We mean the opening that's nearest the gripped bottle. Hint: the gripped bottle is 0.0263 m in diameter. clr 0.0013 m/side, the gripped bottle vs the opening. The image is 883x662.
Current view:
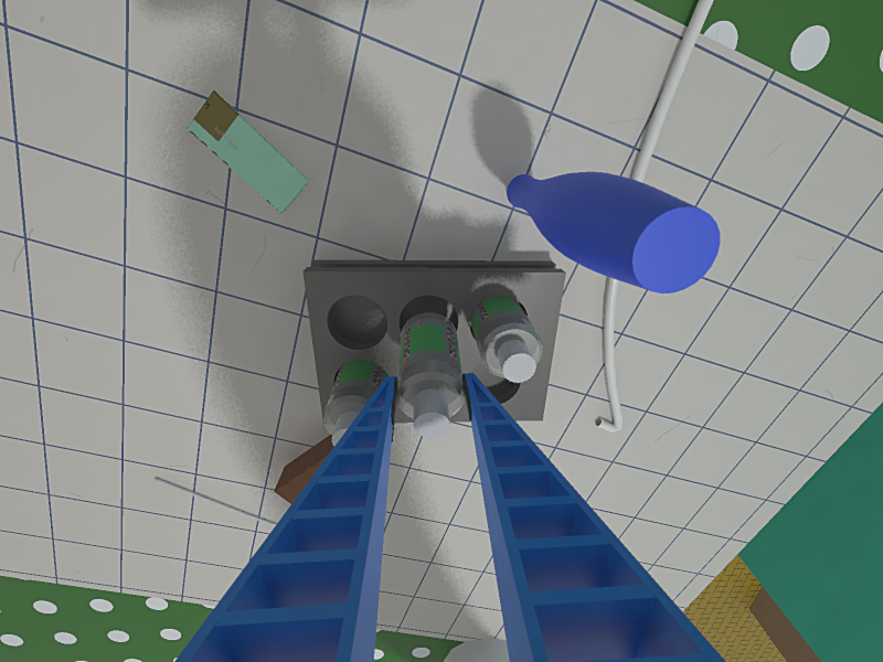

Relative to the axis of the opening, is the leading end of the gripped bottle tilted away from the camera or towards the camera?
Towards

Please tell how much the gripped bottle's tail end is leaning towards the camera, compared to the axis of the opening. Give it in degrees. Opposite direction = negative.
-9

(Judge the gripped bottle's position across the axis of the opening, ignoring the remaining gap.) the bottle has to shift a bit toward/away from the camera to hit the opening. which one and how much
toward, 3.7 mm

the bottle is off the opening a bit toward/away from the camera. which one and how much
away, 3.7 mm

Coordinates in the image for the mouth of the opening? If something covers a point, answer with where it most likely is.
[428, 323]

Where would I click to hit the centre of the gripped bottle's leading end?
[428, 333]

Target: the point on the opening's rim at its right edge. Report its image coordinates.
[458, 321]

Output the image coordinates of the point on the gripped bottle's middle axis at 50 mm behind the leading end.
[431, 409]

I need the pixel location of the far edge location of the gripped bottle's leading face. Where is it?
[429, 352]

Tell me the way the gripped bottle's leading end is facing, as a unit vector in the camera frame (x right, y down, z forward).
[-0.04, -0.56, 0.83]

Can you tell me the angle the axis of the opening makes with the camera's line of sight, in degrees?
24°

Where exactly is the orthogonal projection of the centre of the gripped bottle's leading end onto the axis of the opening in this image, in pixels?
[429, 326]

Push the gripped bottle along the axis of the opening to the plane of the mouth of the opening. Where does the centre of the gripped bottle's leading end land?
[428, 330]
